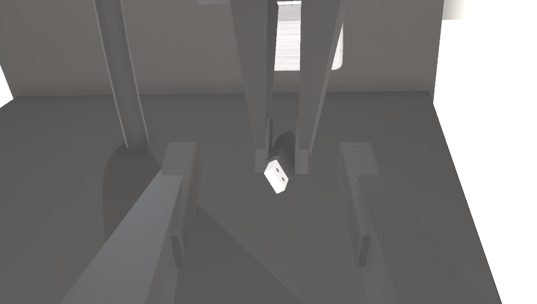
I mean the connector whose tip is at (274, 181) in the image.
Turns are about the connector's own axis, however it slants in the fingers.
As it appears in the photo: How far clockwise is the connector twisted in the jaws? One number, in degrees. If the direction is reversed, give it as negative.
-28

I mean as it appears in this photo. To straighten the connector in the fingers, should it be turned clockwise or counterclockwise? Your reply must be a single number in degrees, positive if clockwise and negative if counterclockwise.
28

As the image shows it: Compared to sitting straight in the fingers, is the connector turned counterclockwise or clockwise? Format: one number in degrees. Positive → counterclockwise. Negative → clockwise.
28
